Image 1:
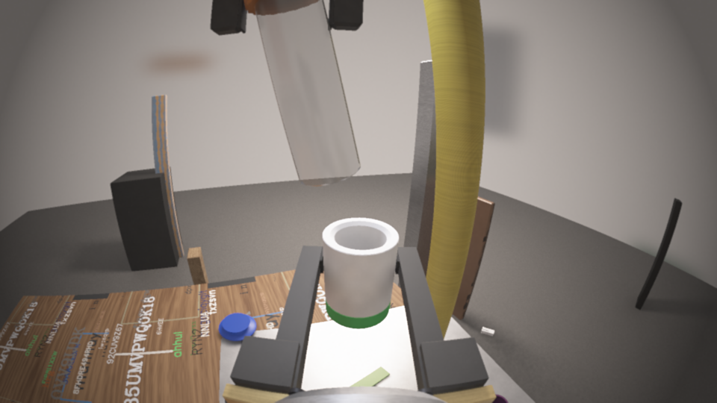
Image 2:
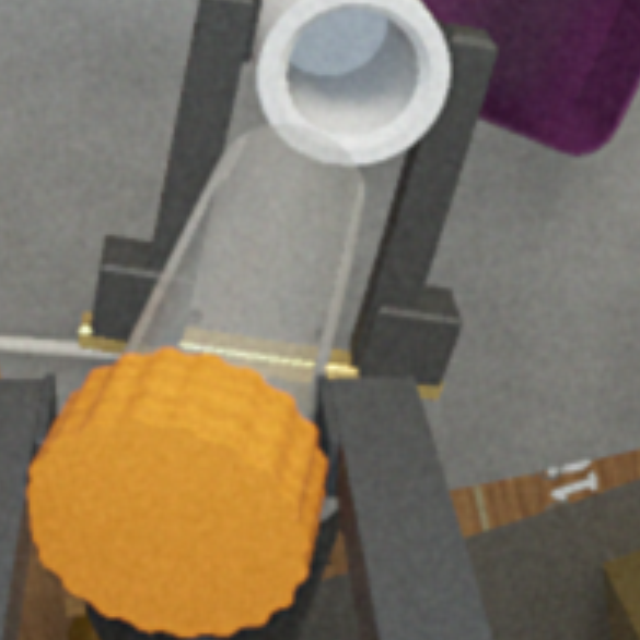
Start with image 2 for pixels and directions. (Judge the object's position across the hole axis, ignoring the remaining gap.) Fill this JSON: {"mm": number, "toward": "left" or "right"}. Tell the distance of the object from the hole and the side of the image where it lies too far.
{"mm": 18, "toward": "left"}
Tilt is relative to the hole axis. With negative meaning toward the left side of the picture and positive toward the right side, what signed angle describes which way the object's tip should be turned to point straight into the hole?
-14°
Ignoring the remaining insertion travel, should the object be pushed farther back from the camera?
No.
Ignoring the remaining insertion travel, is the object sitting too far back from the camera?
Yes.
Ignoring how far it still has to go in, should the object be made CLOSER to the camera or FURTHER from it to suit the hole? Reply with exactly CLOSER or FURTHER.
CLOSER
